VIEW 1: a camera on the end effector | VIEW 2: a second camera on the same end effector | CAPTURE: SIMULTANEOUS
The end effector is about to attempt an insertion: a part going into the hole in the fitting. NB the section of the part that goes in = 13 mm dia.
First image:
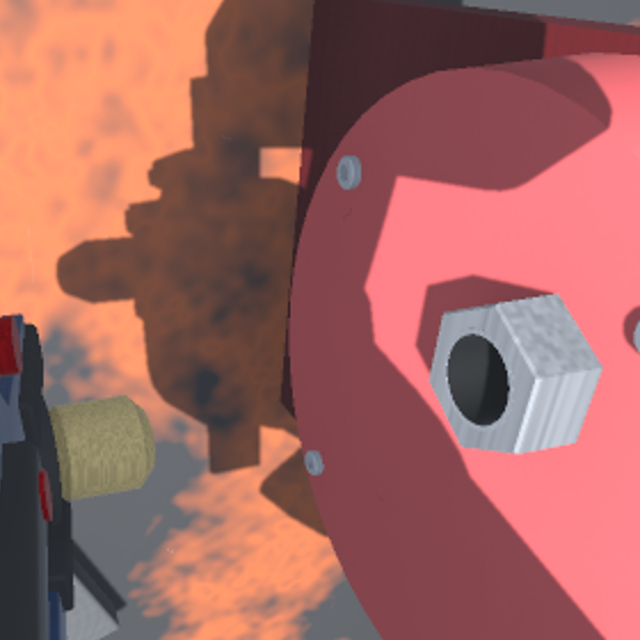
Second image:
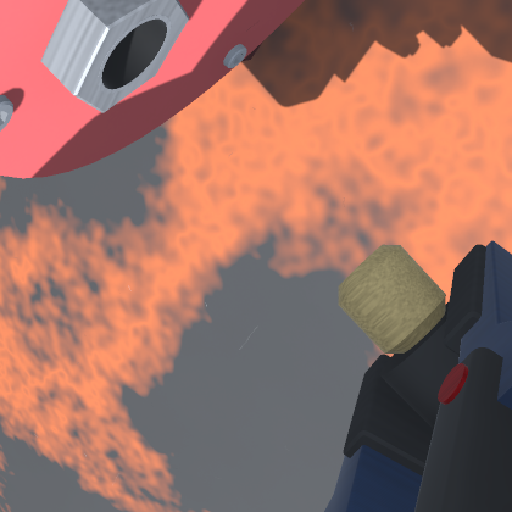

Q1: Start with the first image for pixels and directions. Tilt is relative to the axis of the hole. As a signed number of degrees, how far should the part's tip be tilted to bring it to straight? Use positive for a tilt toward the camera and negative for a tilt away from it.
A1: +5.4°
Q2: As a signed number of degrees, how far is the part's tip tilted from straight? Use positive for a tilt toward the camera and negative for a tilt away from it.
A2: -5.4°
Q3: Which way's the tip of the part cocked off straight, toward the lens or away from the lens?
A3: Away
